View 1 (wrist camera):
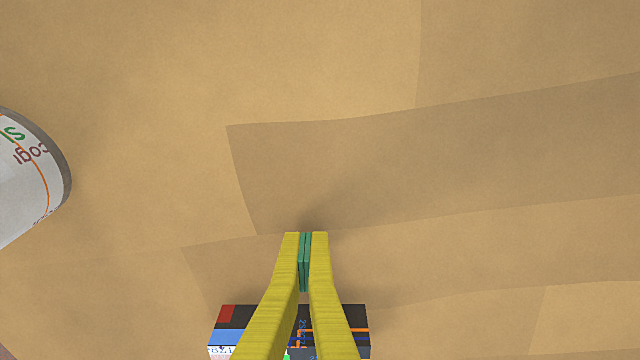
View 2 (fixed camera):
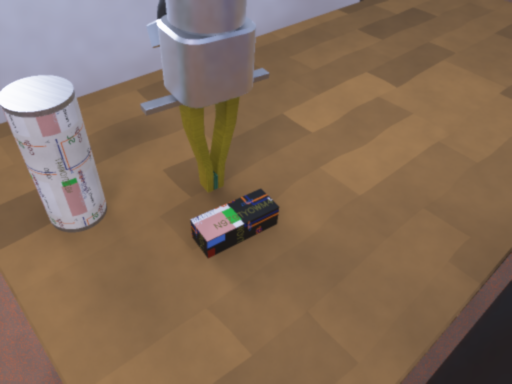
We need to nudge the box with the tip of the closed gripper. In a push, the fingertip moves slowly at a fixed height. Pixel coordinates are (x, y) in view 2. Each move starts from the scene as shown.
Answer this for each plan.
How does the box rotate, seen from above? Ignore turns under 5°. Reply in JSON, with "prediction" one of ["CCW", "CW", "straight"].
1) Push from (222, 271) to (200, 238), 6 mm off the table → {"prediction": "CW"}
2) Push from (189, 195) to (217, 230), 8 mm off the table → {"prediction": "CCW"}
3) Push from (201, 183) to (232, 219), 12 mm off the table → {"prediction": "straight"}
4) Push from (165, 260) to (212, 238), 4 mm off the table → {"prediction": "straight"}
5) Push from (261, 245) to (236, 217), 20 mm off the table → {"prediction": "straight"}
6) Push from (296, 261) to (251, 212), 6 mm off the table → {"prediction": "CCW"}
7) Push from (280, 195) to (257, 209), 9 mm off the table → {"prediction": "straight"}
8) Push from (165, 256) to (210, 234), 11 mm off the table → {"prediction": "straight"}
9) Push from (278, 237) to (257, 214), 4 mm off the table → {"prediction": "CCW"}
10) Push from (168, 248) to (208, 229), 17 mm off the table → {"prediction": "straight"}
